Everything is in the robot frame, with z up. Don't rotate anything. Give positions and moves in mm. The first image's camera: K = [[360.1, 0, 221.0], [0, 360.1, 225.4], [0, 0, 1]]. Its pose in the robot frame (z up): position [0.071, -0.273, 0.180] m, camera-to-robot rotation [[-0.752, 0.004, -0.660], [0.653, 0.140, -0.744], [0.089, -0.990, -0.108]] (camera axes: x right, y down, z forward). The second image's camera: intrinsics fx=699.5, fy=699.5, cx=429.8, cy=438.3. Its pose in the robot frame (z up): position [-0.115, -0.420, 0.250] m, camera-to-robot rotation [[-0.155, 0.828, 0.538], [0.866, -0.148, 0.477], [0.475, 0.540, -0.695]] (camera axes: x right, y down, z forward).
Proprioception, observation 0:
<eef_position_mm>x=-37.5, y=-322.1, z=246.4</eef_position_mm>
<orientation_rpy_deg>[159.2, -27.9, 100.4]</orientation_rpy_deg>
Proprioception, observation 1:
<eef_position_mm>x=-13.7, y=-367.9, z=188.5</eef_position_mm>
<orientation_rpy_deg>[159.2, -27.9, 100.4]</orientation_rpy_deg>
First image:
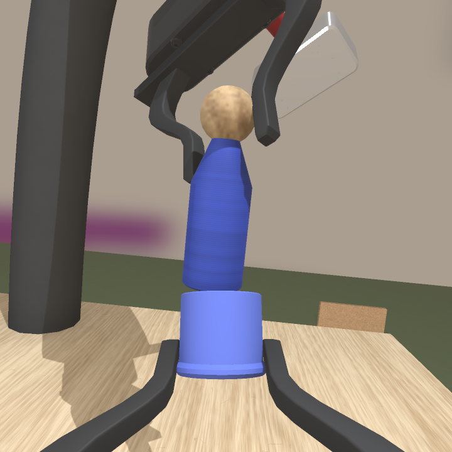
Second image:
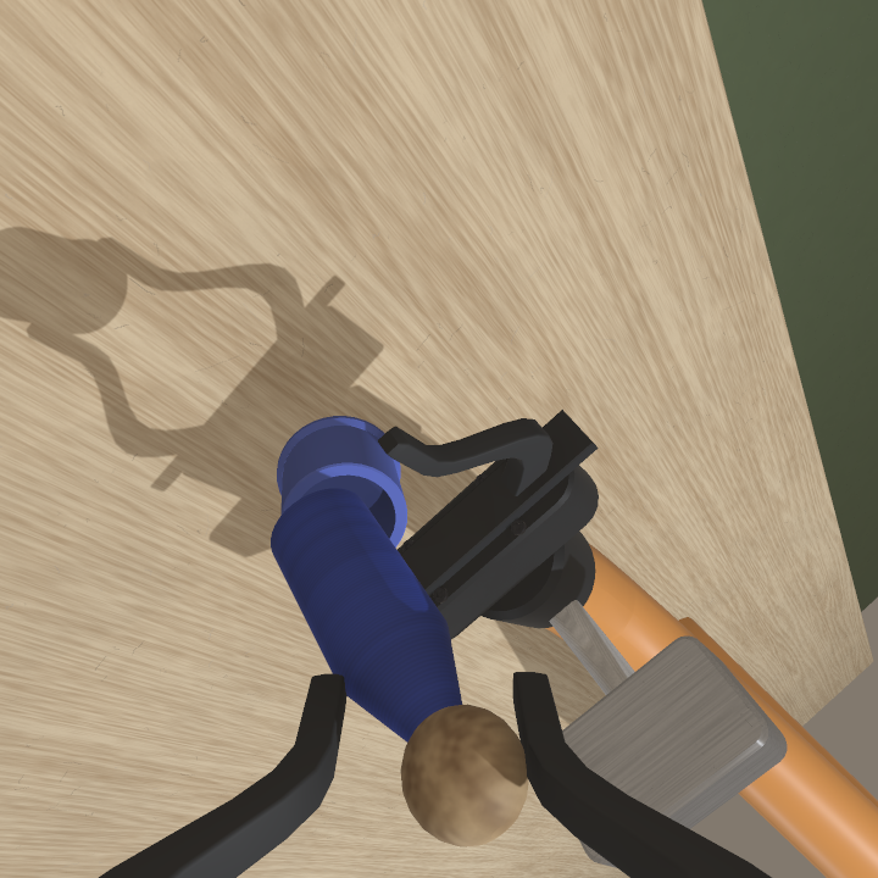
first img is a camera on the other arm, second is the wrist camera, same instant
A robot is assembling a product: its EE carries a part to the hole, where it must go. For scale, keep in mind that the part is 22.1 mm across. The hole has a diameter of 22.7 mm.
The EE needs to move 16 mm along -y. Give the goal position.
x=-13.7, y=-383.9, z=188.5
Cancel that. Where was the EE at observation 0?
x=-37.5, y=-322.1, z=246.4
